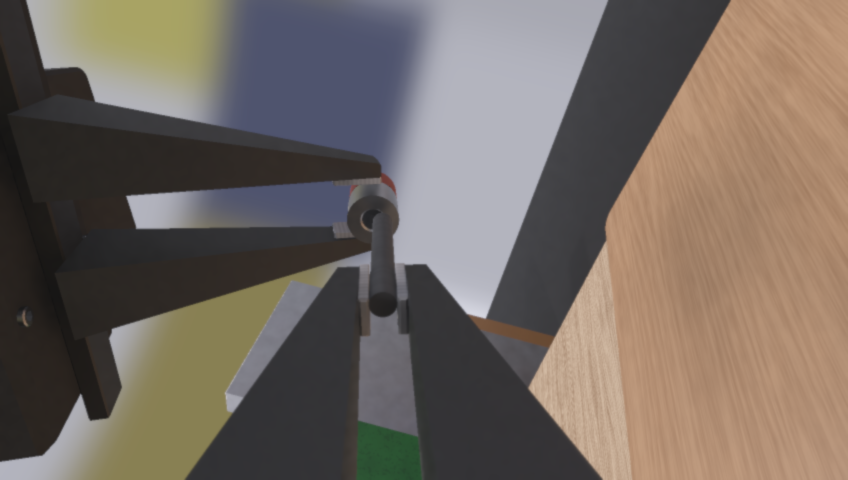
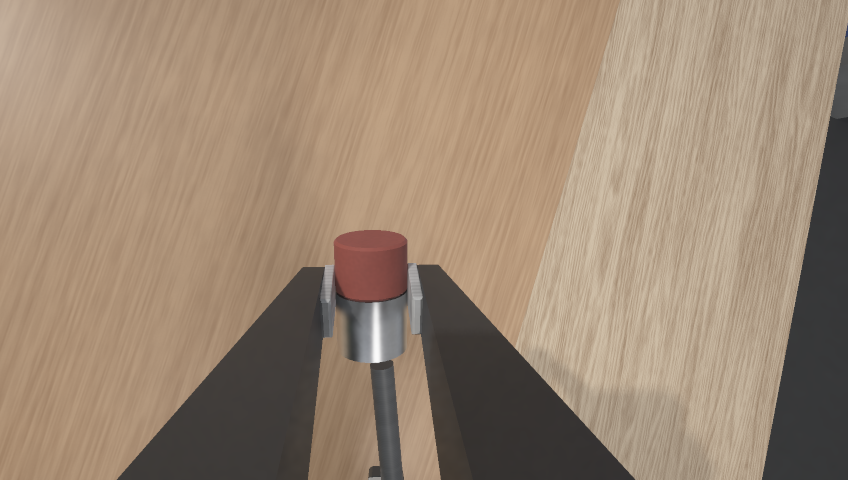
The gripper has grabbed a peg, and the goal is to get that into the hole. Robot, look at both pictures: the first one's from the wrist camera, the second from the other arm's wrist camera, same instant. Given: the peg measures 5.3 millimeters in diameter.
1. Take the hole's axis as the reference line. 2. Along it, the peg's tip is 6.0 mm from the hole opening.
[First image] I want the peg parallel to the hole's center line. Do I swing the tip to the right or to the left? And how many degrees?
Left, 1°
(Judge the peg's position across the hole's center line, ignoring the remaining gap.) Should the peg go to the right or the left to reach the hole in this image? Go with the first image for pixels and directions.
The left
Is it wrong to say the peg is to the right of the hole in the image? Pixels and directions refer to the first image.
No
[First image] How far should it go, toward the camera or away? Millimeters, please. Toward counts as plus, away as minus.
-1.9 mm
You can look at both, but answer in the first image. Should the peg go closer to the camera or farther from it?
Farther
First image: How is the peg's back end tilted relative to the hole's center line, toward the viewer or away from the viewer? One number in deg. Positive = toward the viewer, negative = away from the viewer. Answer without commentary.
4
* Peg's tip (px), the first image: [382, 222]
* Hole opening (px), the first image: [373, 220]
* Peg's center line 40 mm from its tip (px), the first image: [382, 286]
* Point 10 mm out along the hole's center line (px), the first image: [373, 234]
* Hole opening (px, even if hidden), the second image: [372, 345]
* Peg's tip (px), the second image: [381, 364]
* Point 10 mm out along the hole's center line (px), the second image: [373, 386]
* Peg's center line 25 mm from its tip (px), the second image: [390, 458]
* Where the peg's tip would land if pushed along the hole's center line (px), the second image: [381, 339]
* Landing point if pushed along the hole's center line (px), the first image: [382, 213]
